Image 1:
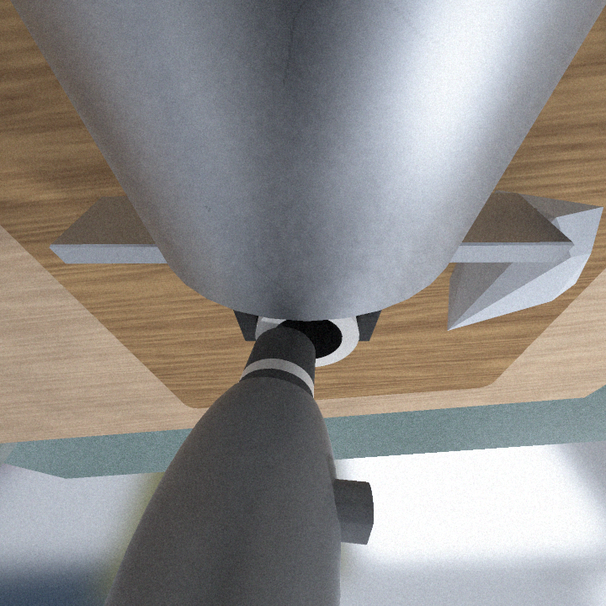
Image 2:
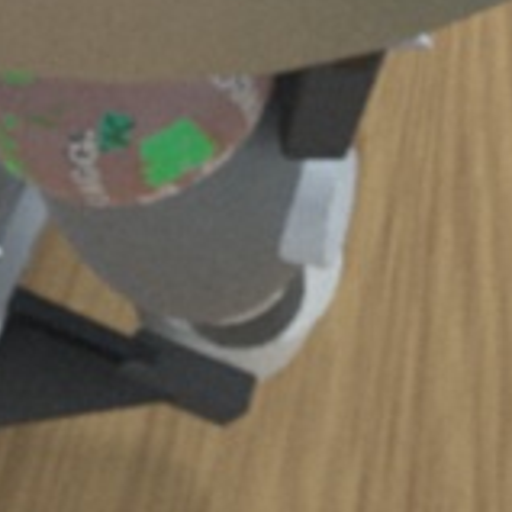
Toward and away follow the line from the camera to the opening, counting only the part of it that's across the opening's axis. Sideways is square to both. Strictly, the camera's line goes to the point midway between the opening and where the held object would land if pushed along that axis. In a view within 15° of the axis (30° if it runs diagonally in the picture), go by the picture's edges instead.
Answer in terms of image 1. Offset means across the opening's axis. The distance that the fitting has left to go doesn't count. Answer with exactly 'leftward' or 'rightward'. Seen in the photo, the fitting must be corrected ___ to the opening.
rightward
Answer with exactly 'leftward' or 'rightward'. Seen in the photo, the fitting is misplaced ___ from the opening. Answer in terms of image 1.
leftward
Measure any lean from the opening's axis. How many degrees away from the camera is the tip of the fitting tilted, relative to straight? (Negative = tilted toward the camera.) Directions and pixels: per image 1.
15°
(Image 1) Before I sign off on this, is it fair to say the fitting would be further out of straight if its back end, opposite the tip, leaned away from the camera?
No
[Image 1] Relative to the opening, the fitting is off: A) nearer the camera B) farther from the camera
B
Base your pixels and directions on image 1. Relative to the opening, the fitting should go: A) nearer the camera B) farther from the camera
A
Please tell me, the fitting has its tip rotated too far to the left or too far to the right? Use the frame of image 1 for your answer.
Too far to the right.
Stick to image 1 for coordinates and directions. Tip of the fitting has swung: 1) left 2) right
2
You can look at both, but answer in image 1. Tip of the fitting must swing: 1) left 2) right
1
